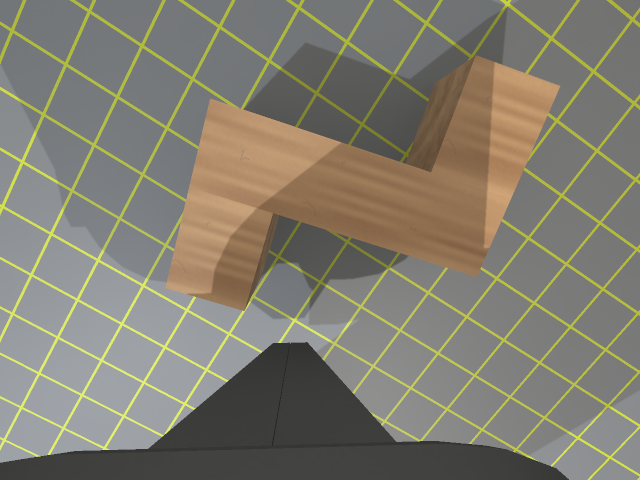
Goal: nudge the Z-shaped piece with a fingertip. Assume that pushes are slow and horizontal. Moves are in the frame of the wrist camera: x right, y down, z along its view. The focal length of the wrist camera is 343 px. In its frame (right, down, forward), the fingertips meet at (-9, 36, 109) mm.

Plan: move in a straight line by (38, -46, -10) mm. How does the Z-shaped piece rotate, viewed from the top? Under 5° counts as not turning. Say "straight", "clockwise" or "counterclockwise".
counterclockwise
